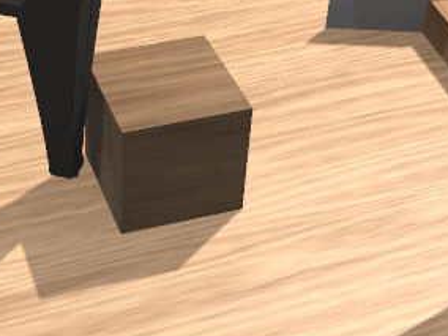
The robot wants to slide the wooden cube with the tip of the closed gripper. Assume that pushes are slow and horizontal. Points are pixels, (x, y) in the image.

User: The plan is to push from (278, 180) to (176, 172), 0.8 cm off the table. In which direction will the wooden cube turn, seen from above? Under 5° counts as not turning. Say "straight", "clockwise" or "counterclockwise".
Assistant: clockwise
